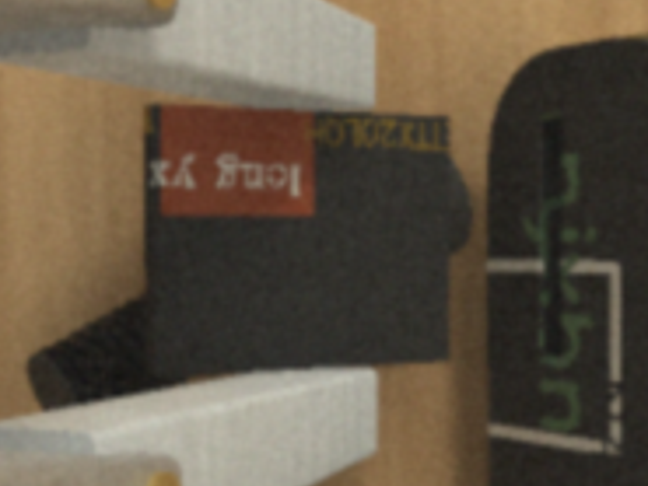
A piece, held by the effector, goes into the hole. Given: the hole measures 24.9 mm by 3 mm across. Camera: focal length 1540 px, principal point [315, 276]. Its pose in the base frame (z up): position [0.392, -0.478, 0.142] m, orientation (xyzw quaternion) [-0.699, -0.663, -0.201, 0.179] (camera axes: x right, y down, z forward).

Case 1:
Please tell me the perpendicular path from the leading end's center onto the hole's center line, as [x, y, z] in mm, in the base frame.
[0.0, 0.0, -0.2]
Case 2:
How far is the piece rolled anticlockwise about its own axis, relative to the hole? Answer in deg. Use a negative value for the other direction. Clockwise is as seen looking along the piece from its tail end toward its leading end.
0
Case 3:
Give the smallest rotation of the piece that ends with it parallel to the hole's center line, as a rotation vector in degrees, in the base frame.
[0, 0, 0]
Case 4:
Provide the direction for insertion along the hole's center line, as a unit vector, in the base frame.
[0.04, 1.00, 0.00]
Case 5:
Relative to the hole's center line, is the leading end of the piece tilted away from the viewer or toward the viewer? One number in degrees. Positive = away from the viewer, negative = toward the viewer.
0
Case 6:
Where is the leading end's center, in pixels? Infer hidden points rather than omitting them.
[445, 239]
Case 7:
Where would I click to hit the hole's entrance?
[550, 238]
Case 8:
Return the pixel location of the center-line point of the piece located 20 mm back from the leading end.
[267, 240]
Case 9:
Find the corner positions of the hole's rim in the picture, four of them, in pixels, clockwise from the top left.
[540, 118], [559, 116], [560, 360], [541, 358]
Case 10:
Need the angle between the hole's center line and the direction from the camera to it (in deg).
50 deg
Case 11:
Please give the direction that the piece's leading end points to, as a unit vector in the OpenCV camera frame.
[0.85, -0.02, 0.52]
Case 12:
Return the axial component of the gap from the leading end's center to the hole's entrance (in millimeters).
13.5 mm
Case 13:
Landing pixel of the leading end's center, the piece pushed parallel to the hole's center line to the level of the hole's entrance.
[551, 238]
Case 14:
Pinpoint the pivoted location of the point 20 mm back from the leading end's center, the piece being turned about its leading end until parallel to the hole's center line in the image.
[267, 240]
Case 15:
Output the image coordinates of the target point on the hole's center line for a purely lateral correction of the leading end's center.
[443, 239]
